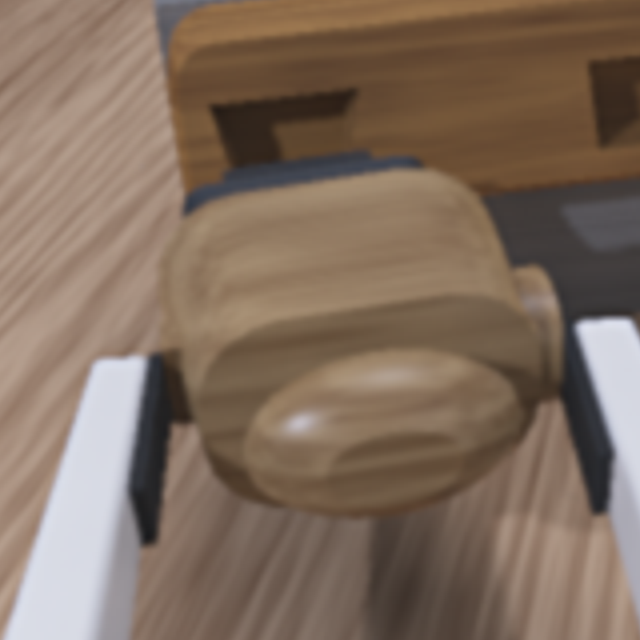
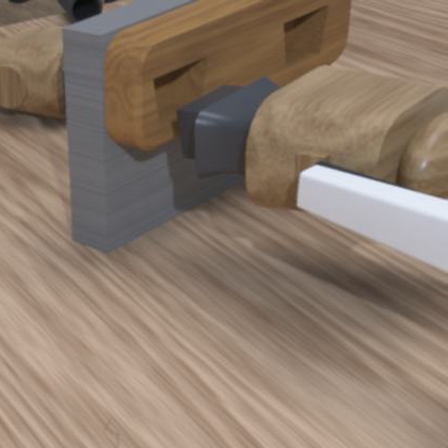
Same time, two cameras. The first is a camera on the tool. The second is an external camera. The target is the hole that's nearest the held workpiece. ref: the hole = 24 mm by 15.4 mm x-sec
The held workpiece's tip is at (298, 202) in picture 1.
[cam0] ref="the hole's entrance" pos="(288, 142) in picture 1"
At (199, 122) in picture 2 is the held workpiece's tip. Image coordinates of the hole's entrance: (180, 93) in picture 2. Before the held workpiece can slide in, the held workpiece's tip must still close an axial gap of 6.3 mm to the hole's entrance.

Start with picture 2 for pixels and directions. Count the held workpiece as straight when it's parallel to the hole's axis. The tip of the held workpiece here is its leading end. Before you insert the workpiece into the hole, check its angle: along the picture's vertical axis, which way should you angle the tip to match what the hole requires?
Up
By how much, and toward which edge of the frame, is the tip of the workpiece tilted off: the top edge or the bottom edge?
5° toward the bottom edge
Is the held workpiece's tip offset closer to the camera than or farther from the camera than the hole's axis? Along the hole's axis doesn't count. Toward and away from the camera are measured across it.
farther
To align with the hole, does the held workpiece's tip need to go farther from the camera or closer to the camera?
closer
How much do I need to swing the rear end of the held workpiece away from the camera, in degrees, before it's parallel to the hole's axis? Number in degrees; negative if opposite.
-3
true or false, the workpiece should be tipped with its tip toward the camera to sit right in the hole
false
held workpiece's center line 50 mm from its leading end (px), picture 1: (353, 352)
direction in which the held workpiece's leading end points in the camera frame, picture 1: [-0.14, -0.58, 0.81]
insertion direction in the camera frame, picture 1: [-0.05, -0.62, 0.78]
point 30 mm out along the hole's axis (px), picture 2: (268, 113)
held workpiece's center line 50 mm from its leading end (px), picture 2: (364, 146)
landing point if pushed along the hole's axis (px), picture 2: (182, 118)
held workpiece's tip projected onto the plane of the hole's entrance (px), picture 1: (296, 185)
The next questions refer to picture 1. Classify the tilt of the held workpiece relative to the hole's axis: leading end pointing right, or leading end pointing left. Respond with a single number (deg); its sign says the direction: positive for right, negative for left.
-5
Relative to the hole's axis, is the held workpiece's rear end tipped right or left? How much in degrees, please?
right, 5°
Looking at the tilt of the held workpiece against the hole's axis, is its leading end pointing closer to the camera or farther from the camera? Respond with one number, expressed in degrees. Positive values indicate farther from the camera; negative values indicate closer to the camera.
3
